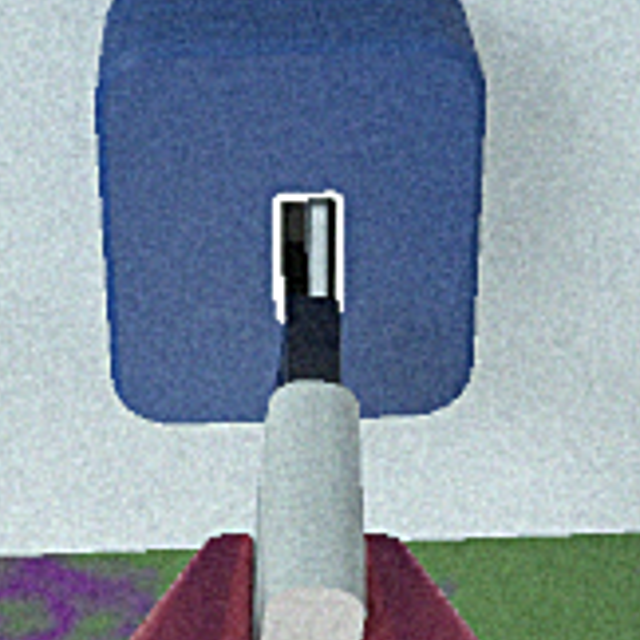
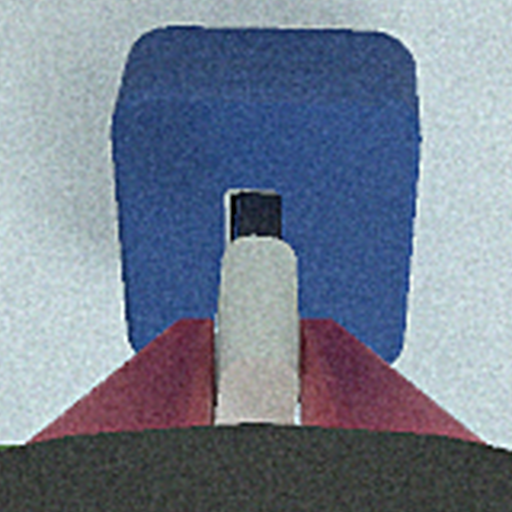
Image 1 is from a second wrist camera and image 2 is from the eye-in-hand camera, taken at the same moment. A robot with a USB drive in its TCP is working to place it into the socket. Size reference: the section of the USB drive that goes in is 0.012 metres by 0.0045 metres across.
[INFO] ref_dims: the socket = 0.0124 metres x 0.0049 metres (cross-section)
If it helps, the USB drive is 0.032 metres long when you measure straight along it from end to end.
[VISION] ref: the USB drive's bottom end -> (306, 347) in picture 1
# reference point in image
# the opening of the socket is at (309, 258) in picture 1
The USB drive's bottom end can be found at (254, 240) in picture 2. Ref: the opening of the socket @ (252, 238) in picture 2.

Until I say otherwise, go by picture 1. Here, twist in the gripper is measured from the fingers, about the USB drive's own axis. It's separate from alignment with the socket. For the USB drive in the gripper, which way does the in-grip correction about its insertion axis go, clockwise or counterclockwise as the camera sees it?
counterclockwise

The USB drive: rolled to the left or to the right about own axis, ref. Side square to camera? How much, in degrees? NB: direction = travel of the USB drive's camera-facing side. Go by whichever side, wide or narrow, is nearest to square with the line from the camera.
6.3° right

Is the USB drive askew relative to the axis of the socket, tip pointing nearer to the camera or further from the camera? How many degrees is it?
5.4° nearer

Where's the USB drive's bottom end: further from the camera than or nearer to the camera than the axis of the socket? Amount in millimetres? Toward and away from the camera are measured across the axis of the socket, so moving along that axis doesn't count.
4.7 mm further

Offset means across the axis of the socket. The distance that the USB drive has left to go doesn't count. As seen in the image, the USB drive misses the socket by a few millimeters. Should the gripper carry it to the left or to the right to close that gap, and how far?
To the right, 0.9 mm

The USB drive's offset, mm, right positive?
-0.9 mm

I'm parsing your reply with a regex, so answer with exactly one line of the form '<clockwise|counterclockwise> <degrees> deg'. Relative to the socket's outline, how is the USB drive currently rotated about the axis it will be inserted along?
clockwise 6.2 deg

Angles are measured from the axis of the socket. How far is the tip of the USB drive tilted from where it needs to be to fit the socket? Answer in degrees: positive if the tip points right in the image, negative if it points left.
+3.2°
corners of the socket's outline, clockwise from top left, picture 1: (280, 198), (337, 197), (336, 315), (281, 316)
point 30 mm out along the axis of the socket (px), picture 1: (330, 491)
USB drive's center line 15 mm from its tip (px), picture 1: (306, 479)
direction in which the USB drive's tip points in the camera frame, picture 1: [0.00, -0.52, 0.85]
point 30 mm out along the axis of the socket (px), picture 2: (236, 425)
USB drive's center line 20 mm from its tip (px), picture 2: (253, 349)
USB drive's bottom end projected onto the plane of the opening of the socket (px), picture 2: (257, 204)
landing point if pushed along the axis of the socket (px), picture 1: (302, 302)

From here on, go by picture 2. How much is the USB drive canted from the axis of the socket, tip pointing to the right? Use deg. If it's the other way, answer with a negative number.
-2.4

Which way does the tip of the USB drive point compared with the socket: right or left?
Left
